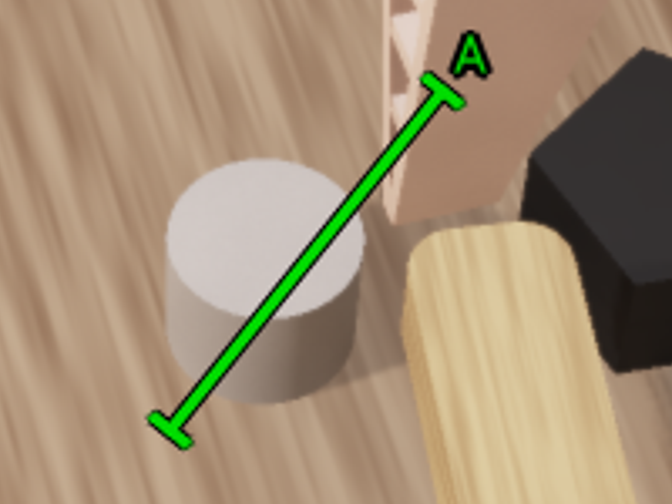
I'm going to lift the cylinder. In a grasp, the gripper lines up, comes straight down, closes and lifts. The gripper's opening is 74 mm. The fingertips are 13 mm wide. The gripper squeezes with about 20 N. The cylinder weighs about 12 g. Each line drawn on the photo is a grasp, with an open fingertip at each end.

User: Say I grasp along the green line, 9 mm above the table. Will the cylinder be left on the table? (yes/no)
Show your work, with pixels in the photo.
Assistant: Open fingertips: [170, 430] and [442, 91]
Way in: clear.
The fingers overlap it by 13 mm from their tips.
Width at the pads: 27 mm
Once gripped, the pads press on it head-on.
Weight: about 12 g
Center of mass: [263, 282], 2 mm horizontally from the middle of where it's gripped
The pads can hold that.
Answer: no
